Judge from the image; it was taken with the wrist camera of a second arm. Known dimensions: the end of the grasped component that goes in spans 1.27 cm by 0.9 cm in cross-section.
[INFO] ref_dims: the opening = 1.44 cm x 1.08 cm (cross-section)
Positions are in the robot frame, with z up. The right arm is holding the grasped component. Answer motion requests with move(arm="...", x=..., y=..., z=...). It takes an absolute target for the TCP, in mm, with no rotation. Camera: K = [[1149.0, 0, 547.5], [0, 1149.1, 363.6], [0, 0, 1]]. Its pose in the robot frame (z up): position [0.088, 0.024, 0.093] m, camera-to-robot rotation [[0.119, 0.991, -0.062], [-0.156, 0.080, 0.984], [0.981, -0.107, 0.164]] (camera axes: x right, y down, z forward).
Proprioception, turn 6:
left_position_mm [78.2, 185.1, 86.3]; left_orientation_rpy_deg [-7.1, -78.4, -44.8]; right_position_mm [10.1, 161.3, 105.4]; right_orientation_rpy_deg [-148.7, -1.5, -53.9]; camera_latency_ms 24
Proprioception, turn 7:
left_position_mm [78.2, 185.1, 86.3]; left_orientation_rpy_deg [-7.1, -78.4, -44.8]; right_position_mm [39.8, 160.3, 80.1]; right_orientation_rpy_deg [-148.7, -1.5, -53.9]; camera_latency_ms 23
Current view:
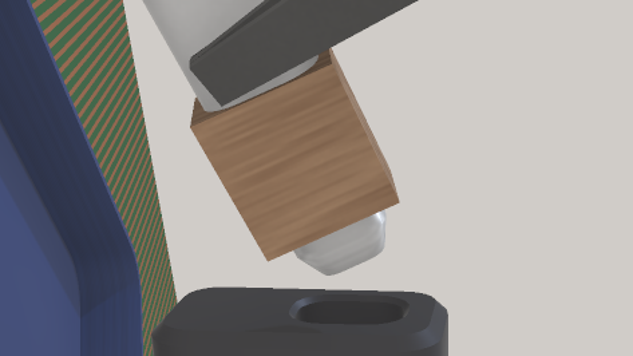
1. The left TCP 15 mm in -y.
move(arm="left", x=78.2, y=170.1, z=86.3)
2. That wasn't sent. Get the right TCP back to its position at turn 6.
move(arm="right", x=10.1, y=161.3, z=105.4)
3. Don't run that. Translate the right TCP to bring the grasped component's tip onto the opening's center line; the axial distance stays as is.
move(arm="right", x=38.6, y=162.7, z=79.5)
